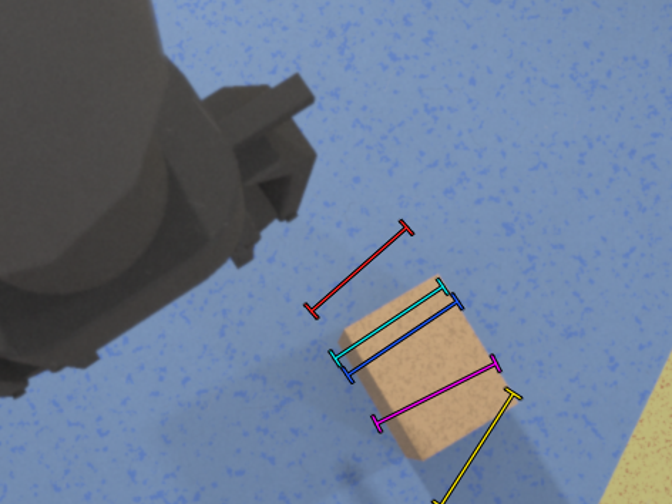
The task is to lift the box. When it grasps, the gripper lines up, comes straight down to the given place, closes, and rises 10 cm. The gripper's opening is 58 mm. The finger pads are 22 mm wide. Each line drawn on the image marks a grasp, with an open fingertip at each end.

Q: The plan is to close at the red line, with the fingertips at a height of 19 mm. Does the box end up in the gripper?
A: No
